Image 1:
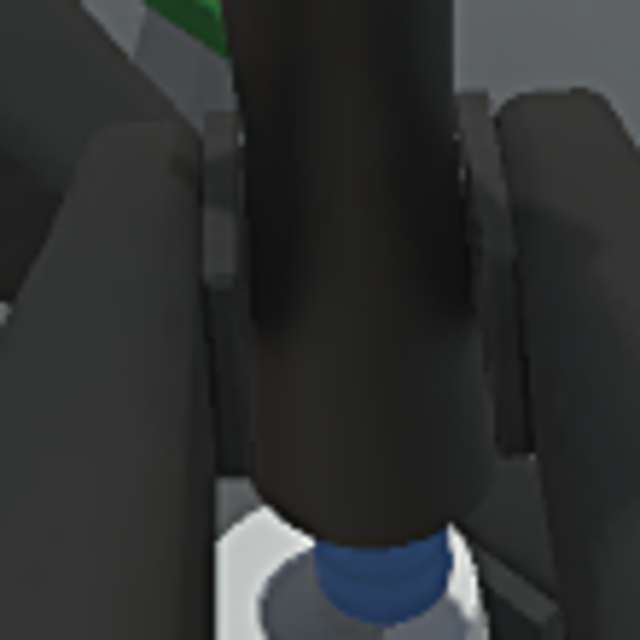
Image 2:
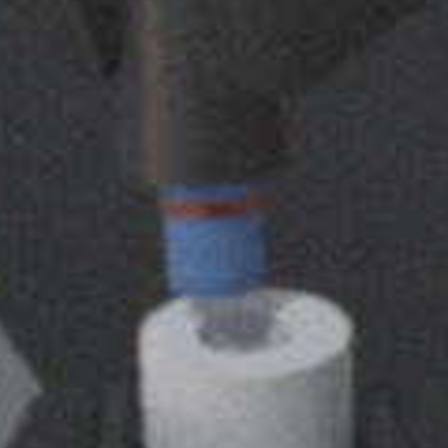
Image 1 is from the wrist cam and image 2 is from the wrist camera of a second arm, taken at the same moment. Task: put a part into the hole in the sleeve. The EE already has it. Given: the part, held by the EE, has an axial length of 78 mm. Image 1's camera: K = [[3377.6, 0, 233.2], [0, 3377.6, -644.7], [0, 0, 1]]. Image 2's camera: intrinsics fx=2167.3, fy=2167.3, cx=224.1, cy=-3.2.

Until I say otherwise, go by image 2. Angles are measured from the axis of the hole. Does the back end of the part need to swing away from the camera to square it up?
No
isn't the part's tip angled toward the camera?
yes
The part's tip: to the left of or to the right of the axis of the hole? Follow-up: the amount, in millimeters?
left, 2 mm
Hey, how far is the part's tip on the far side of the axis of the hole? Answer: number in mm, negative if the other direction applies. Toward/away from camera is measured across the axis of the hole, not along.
3
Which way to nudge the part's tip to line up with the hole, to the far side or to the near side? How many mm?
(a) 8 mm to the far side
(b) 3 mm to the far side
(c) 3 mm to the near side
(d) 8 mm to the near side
c
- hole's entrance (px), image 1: (328, 602)
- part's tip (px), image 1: (384, 570)
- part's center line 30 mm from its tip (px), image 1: (347, 119)
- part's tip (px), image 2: (217, 286)
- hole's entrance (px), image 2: (245, 331)
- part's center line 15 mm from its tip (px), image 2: (200, 85)
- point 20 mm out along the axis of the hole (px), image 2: (237, 66)
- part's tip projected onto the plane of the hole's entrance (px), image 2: (218, 316)
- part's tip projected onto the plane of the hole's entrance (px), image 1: (392, 603)
